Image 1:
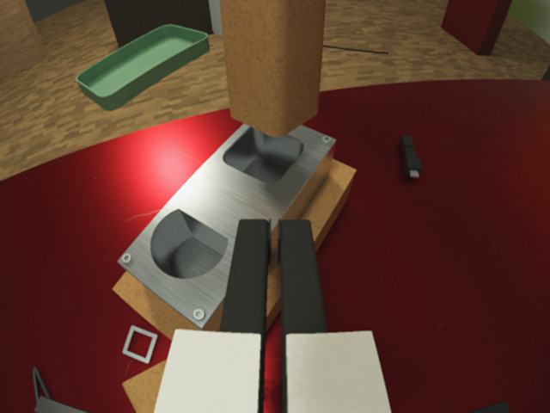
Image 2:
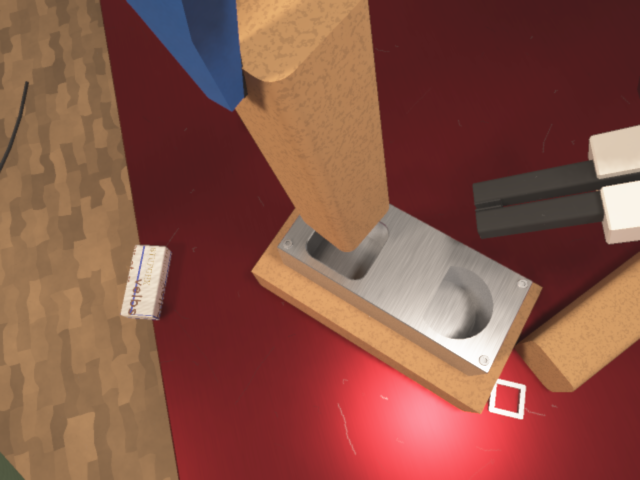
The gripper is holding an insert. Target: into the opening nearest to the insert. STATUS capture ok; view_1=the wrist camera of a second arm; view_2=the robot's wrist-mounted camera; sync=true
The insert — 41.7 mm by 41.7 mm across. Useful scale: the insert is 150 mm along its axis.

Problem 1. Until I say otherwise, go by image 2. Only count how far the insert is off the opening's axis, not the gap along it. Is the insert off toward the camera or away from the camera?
away from the camera
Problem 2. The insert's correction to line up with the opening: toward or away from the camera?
Toward
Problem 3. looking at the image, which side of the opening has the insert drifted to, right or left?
left
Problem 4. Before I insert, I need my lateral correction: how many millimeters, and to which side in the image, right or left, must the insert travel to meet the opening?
2.7 mm, right
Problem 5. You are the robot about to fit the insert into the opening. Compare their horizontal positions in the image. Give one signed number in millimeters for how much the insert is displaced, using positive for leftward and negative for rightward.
+2.7 mm
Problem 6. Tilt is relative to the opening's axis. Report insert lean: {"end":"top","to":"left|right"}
{"end":"top","to":"left"}
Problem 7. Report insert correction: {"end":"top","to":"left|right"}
{"end":"top","to":"right"}
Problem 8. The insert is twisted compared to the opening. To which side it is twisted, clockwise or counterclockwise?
Clockwise
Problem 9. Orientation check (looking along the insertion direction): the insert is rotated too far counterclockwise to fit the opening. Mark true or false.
False
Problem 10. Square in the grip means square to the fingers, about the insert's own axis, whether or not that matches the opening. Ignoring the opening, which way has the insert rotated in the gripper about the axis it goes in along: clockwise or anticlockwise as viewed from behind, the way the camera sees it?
clockwise
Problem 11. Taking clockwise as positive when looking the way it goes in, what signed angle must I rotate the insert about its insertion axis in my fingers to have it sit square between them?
-10.2°
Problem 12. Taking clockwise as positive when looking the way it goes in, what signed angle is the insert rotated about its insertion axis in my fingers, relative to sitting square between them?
10.2°
